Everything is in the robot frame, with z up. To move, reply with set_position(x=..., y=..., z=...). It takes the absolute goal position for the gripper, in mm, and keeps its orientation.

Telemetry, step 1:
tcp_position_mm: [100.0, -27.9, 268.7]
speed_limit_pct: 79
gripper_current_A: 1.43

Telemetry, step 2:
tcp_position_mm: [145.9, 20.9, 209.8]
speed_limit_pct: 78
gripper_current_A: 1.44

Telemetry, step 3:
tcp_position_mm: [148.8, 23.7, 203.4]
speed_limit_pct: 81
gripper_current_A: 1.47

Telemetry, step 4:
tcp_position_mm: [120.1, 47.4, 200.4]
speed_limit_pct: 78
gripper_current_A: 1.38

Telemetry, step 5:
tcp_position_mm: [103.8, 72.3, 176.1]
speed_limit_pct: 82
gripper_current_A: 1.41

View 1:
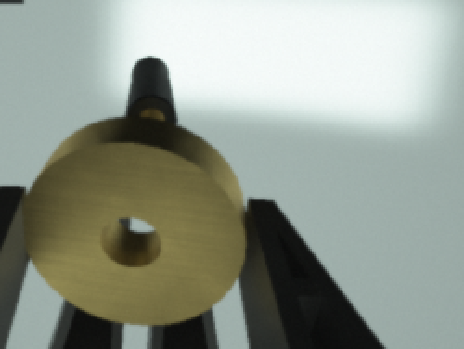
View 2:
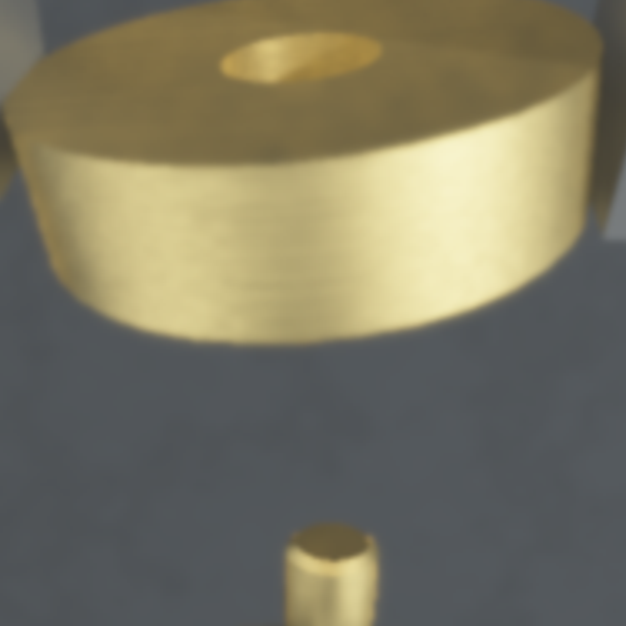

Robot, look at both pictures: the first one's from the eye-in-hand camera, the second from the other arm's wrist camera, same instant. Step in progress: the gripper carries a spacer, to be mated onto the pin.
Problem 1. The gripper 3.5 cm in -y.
set_position(x=103.8, y=37.3, z=176.1)
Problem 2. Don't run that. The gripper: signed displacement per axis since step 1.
[3.8, 100.2, -92.6]
